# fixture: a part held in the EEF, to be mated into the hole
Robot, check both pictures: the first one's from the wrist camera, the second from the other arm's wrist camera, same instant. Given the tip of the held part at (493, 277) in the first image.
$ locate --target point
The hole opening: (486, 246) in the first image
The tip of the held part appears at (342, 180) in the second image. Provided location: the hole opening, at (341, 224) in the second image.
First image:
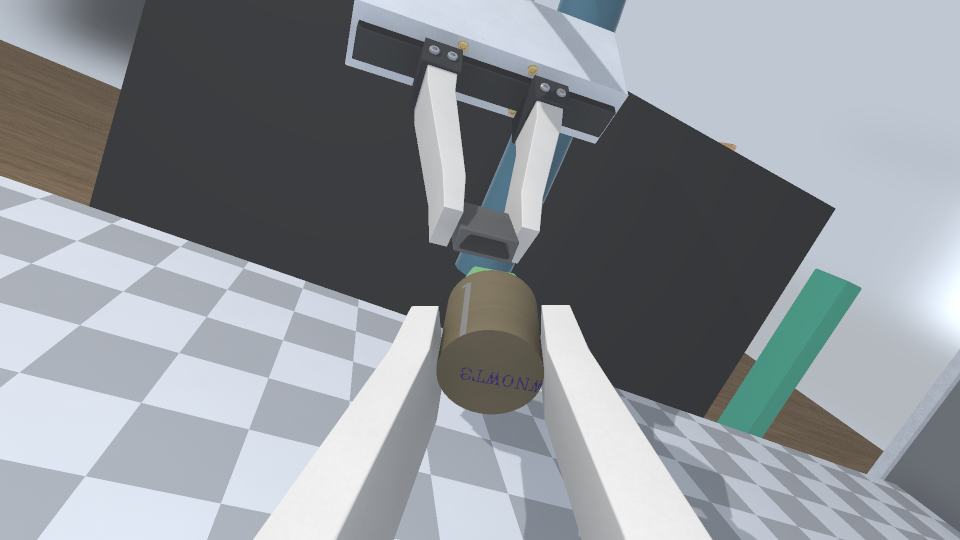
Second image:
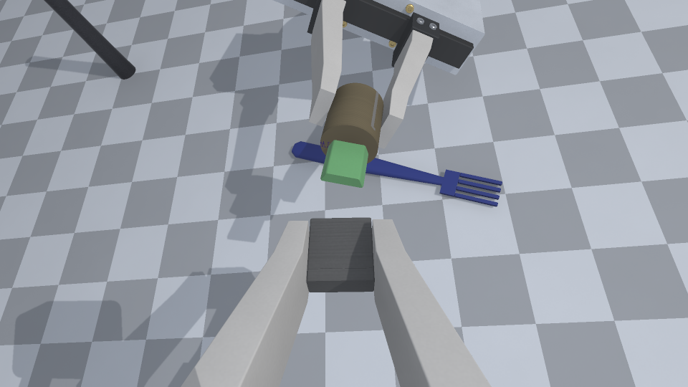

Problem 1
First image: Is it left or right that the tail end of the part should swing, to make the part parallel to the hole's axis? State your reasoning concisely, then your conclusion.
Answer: Tip at (493, 277)
30 mm back along its center line: (491, 332)
If it were straight, that would be at (508, 336)
The difference has a component of 15.1 px left
At about 3.8 px/mm, that's 15.1 / 3.8 = 4.0 mm
Its tail end leans asin(4.0 / 30) = 8° that way, so its tip points right
=> right
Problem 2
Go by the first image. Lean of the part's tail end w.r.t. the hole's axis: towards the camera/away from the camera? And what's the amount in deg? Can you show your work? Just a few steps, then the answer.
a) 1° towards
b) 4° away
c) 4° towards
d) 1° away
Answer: Tip at (493, 277)
30 mm back along its center line: (491, 332)
If it were straight, that would be at (508, 336)
The difference has a component of 7.0 px towards the camera
At about 2.99 px/mm, that's 7.0 / 2.99 = 2.3 mm
Its tail end leans asin(2.3 / 30) = 4° that way, so its tip points away from the camera
=> c
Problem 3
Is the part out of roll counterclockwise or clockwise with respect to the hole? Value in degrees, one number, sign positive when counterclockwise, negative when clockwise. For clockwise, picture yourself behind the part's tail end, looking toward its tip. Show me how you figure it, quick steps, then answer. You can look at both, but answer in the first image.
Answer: Across its tip, its midline runs from (467, 272) to (519, 281)
Matched to the hole, that would run from (468, 269) to (518, 284)
So it's rolled about 7° counterclockwise
=> 7
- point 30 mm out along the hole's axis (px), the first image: (498, 293)
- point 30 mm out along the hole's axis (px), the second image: (341, 163)
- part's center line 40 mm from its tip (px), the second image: (355, 114)
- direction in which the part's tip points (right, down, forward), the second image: [-0.15, 0.79, -0.60]
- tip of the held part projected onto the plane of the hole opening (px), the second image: (342, 224)
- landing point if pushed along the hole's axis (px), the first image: (485, 246)
